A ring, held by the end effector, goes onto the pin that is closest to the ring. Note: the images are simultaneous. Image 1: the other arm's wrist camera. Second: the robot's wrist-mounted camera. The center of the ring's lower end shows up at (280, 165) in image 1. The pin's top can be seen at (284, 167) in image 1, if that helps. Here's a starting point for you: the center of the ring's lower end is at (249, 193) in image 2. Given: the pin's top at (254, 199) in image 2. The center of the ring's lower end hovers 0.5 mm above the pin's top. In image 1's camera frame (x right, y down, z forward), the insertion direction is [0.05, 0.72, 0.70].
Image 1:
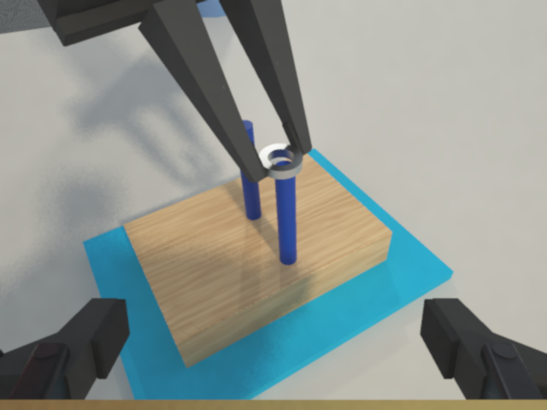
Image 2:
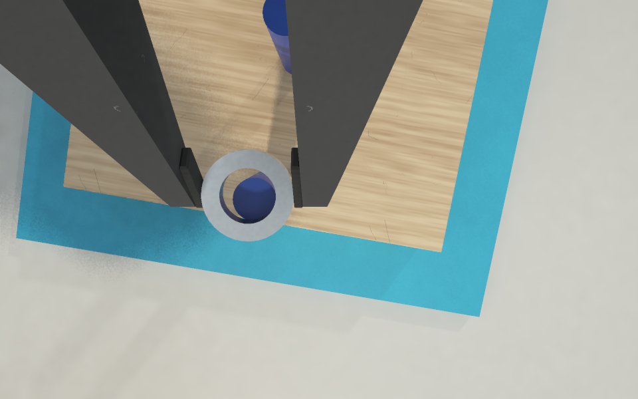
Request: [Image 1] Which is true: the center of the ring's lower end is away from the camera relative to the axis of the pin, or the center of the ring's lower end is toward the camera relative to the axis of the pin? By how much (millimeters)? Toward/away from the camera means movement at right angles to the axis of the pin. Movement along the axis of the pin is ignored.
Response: Away, 0.5 mm
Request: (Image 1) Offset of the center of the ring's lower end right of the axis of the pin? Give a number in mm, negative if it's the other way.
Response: -1.5
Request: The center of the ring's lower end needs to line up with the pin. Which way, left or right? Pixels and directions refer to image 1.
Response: Right
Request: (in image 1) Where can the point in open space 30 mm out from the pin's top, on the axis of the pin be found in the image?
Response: (282, 102)
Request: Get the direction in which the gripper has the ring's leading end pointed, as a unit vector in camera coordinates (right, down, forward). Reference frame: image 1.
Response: [0.01, 0.71, 0.70]
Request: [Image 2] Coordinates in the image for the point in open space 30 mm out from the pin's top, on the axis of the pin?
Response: (230, 222)
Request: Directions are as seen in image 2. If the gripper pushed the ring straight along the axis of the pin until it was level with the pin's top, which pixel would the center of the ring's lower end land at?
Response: (250, 192)
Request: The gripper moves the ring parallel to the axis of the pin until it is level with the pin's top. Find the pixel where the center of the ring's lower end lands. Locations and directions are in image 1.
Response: (280, 166)
